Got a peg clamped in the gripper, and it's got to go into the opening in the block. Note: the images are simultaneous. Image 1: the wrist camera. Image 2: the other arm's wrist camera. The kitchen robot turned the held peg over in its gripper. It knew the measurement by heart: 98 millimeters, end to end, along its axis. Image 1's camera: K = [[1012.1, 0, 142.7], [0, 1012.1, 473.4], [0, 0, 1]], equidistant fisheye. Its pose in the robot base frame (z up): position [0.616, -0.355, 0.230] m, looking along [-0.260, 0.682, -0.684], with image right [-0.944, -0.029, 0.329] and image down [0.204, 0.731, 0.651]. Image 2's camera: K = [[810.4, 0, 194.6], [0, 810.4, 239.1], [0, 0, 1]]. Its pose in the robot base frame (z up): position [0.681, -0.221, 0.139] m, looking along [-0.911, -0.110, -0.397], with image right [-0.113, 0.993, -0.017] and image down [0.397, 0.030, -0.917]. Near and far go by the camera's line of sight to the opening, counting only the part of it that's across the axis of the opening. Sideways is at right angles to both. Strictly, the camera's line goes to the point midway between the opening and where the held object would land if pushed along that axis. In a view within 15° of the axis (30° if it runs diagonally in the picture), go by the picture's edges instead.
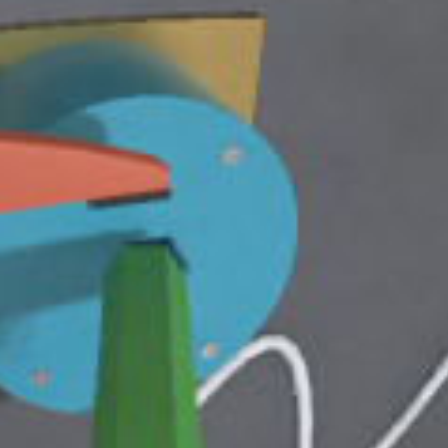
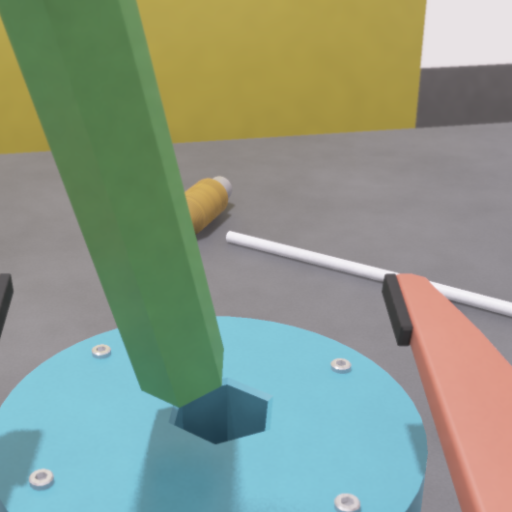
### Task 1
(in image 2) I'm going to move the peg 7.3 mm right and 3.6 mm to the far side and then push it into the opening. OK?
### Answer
Not yet. Swing the peg's back end 10 degrees right and 19 degrees to the far side, pivoting on its tip. Then make that move, and push it straight in.
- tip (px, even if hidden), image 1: [145, 277]
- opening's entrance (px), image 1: [146, 275]
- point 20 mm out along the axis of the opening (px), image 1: [177, 322]
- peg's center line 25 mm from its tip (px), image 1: [145, 330]
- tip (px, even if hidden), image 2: [184, 372]
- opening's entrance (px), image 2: [222, 408]
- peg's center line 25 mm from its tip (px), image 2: [155, 280]
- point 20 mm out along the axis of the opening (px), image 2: [221, 320]
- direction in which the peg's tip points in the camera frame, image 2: [0.19, 0.73, 0.66]
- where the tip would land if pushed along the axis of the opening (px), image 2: [185, 420]
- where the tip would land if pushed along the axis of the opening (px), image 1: [129, 252]
